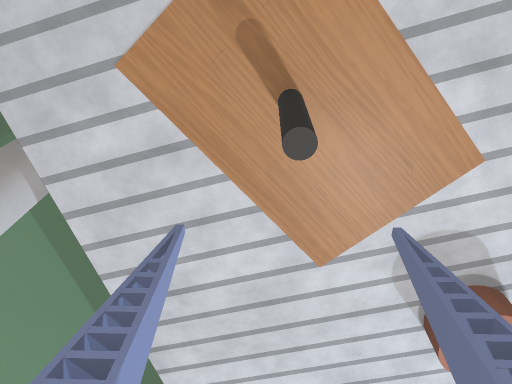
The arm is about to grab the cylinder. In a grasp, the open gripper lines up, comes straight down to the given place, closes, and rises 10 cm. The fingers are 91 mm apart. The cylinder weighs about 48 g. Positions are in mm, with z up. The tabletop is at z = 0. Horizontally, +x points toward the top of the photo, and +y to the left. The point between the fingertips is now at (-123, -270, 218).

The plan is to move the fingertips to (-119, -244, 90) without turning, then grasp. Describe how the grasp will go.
A finger hits the cylinder on the way in.

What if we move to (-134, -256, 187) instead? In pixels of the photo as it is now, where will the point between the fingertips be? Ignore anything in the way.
(258, 214)

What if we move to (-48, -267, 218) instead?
(287, 47)

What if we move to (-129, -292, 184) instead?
(326, 204)

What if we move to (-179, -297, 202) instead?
(332, 300)

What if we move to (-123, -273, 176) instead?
(290, 187)

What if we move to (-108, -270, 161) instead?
(283, 150)

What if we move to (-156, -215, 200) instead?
(180, 260)

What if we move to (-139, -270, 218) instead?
(286, 258)
